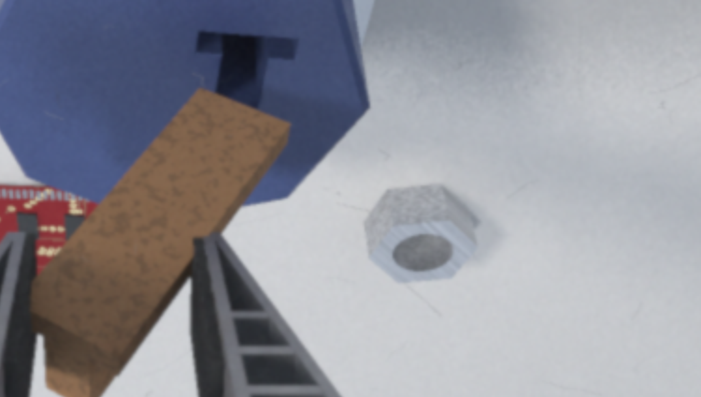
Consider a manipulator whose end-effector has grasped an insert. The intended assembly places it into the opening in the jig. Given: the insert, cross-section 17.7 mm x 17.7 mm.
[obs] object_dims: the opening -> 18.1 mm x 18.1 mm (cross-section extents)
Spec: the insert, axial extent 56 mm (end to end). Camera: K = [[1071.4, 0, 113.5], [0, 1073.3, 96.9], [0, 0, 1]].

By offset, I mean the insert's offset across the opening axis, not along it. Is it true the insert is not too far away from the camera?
No

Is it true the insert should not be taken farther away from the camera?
Yes

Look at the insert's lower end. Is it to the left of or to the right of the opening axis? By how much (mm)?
0.9 mm left

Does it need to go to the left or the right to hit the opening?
right

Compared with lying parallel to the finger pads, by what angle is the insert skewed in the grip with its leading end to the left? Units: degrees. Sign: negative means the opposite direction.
-32

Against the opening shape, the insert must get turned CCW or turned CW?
CW

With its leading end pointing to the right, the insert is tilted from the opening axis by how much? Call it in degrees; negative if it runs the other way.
28

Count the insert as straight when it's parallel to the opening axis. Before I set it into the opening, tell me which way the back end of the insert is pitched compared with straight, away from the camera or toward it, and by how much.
Toward the camera by 5°

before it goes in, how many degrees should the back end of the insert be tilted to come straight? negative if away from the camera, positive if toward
-5°
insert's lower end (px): (239, 141)
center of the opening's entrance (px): (242, 73)
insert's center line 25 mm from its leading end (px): (171, 230)
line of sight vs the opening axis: 42°
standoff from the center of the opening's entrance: 12.4 mm
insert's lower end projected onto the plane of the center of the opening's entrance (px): (238, 94)
